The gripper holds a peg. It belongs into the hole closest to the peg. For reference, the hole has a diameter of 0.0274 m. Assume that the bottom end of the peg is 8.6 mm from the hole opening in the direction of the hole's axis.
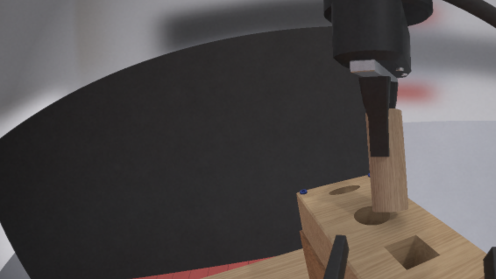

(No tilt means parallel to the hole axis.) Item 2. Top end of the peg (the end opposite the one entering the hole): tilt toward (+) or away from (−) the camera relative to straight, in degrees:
-23°
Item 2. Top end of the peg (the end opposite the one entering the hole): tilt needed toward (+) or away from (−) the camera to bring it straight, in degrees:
23°
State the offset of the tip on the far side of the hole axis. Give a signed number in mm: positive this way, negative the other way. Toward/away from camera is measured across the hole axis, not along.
-6.5
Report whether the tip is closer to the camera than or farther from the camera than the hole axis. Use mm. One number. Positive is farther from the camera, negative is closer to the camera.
-6.5
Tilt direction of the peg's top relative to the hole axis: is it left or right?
Left
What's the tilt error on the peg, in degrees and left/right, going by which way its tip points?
4° right
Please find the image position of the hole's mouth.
[372, 215]
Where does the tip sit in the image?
[390, 209]
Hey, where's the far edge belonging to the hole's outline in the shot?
[372, 206]
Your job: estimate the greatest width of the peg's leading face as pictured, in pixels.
36 px
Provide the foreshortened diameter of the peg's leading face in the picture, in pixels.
4 px
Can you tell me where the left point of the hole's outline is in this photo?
[353, 215]
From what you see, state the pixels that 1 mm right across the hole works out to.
1.3
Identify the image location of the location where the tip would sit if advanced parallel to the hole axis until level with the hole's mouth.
[390, 219]
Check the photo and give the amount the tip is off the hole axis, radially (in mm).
14.7 mm
